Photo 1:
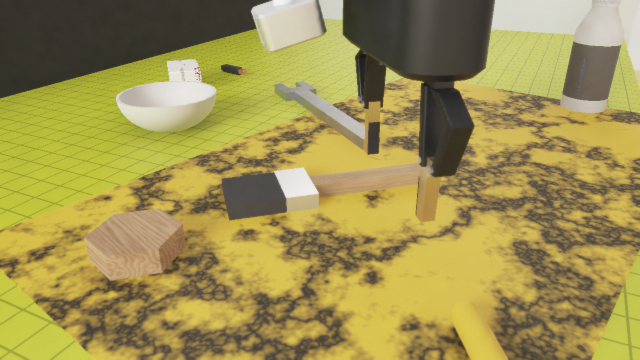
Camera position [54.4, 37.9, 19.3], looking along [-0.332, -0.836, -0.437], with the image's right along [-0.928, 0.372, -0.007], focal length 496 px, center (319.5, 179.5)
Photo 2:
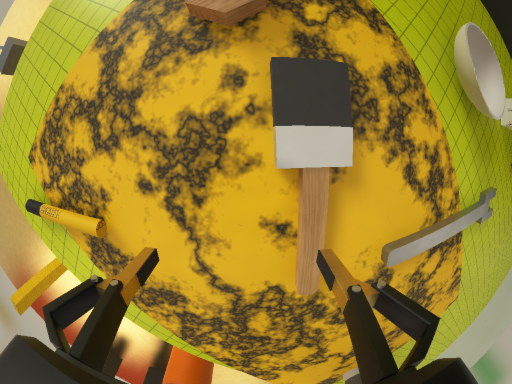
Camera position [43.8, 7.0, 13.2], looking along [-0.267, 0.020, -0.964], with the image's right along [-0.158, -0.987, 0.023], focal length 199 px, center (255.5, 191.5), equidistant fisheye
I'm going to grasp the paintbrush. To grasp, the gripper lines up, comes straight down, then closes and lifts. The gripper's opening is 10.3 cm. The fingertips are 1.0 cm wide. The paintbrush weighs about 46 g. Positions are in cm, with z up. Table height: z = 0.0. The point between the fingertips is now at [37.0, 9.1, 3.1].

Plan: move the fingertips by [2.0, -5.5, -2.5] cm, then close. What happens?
It's held firmly, and lifts cleanly.

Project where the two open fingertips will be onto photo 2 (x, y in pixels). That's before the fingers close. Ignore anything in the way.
[235, 201] and [371, 199]
